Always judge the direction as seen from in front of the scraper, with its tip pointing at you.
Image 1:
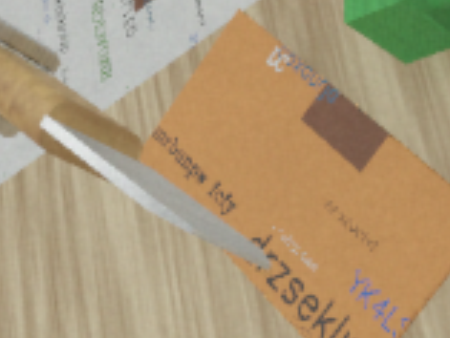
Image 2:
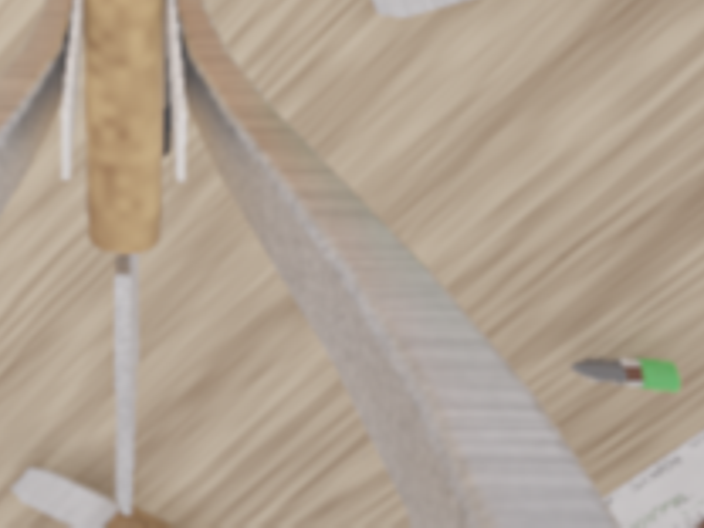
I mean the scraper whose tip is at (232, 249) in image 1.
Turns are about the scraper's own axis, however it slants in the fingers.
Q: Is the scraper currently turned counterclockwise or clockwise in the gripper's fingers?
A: counterclockwise

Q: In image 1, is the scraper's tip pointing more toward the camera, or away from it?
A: toward
